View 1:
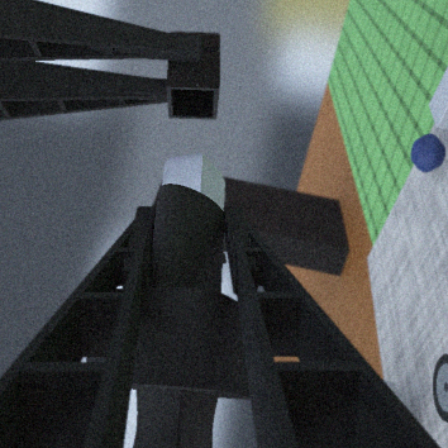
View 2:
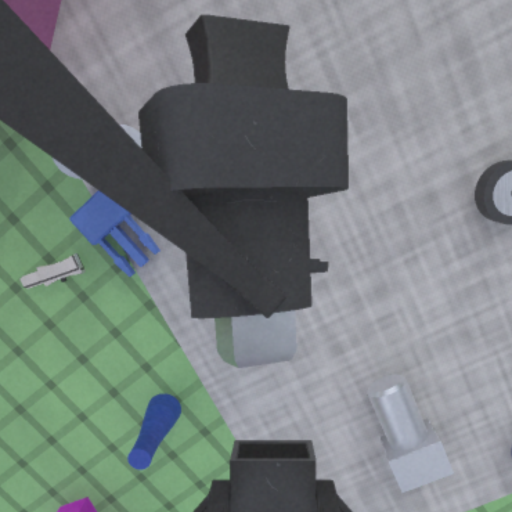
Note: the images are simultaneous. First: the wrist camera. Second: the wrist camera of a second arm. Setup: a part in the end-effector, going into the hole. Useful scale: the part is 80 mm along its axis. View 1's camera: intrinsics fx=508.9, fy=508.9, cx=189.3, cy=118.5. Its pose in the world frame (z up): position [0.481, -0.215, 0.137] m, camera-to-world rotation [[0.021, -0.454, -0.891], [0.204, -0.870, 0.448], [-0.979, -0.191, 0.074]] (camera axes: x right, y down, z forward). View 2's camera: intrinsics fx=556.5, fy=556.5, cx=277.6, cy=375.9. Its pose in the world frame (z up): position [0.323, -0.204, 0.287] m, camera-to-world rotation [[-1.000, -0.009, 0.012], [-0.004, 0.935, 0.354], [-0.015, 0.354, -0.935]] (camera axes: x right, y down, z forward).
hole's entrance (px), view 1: [192, 104]
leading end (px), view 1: [196, 165]
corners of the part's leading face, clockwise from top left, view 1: [170, 157], [202, 153], [221, 173], [190, 176]
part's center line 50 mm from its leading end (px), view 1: [183, 335]
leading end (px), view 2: [257, 361]
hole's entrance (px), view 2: [273, 449]
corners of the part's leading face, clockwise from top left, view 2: [223, 361], [273, 354], [290, 360], [238, 368]
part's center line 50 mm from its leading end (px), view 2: [245, 165]
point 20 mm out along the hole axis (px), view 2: [273, 378]
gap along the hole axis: 24.5 mm
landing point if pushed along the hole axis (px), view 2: [257, 447]
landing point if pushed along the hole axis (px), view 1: [198, 98]

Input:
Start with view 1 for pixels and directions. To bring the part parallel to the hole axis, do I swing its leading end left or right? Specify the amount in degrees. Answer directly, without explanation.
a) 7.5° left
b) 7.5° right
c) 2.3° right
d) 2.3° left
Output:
d

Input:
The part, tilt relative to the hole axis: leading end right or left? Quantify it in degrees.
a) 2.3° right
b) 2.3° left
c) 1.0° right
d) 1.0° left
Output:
a

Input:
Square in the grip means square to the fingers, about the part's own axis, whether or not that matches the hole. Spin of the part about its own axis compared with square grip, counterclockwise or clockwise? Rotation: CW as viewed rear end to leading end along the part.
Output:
counterclockwise

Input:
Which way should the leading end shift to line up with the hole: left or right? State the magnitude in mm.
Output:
left, 1.8 mm

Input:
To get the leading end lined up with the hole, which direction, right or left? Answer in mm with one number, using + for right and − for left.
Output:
-1.8

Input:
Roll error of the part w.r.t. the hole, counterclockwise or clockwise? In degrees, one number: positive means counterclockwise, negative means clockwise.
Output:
25.5

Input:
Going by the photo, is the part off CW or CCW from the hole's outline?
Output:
It's off 25.5° CCW.

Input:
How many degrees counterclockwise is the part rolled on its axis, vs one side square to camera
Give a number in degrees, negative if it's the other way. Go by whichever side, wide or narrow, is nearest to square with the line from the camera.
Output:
26.6

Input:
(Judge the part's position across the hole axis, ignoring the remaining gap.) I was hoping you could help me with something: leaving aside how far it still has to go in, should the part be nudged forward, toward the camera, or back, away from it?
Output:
back

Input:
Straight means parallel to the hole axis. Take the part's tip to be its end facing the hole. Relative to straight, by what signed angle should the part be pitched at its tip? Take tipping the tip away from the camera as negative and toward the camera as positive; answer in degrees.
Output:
+3.3°

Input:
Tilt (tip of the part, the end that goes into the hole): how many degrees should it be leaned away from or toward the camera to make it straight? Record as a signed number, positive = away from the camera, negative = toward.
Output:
-3.3°
